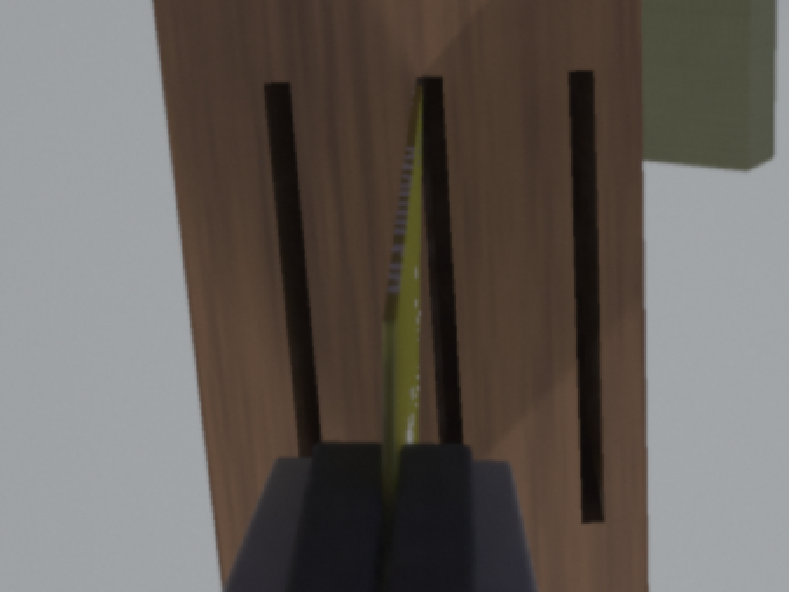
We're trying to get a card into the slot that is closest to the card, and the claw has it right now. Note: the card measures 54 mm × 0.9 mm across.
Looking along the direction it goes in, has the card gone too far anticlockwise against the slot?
No
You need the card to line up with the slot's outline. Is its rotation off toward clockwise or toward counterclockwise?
It's off toward clockwise.
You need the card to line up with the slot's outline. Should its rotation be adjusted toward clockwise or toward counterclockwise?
It should be adjusted toward counterclockwise.
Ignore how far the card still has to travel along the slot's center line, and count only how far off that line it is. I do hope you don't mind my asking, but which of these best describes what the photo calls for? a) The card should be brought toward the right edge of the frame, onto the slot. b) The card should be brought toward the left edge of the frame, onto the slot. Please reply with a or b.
a
